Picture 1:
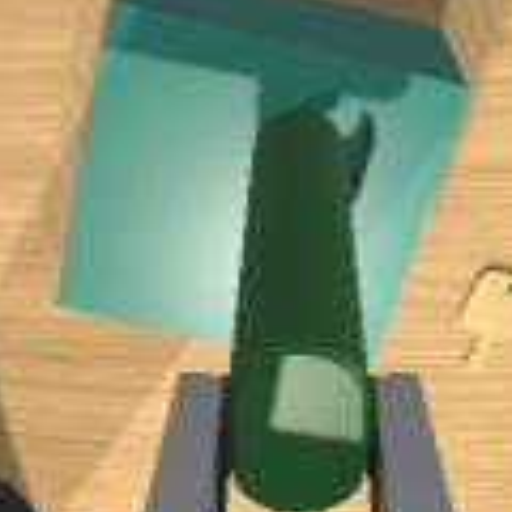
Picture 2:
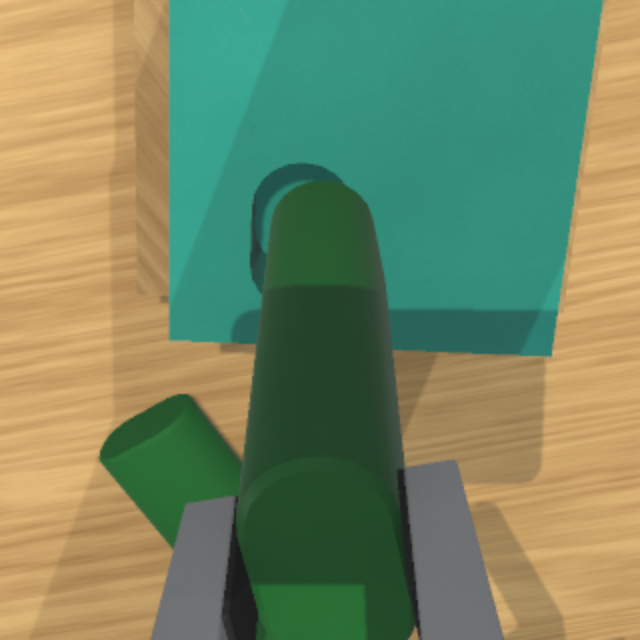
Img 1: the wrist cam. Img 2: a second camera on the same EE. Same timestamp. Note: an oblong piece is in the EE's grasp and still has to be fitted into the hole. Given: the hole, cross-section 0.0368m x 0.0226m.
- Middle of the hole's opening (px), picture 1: (323, 159)
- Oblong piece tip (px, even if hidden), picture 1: (298, 174)
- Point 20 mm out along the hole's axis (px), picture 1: (325, 194)
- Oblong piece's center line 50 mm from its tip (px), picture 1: (298, 282)
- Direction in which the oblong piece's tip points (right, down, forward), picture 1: [0.00, -0.36, 0.93]
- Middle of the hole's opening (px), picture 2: (300, 238)
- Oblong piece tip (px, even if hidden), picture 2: (328, 254)
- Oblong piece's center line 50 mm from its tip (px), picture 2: (328, 380)
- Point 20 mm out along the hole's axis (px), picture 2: (299, 279)
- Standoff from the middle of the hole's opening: 10.1 mm
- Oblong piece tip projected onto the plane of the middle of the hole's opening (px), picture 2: (328, 235)
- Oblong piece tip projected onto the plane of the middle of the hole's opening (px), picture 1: (298, 157)
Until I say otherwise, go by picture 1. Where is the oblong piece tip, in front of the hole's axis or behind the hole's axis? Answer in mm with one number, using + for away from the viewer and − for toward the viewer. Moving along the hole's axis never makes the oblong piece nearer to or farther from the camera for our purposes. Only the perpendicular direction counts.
-0.6
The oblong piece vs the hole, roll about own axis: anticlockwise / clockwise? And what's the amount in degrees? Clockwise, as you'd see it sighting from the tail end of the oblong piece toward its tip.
Anticlockwise, 14 degrees
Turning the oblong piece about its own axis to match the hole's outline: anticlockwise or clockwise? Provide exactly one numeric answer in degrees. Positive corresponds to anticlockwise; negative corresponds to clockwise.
-14
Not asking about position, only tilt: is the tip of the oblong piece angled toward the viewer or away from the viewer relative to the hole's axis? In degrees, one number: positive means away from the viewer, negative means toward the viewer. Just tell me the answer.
0
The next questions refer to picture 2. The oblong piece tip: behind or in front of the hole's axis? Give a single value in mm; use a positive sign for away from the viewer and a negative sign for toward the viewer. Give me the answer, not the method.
-0.9
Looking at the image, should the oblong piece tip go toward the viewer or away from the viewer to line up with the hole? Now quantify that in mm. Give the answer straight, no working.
Away, 0.9 mm
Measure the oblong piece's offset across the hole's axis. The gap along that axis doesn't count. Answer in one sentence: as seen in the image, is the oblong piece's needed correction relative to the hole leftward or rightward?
Its needed correction is leftward.
